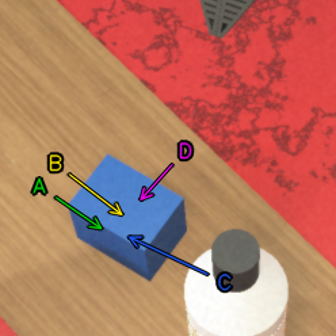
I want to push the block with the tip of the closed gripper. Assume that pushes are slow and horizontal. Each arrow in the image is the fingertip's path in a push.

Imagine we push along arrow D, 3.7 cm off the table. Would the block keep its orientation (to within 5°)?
Yes.
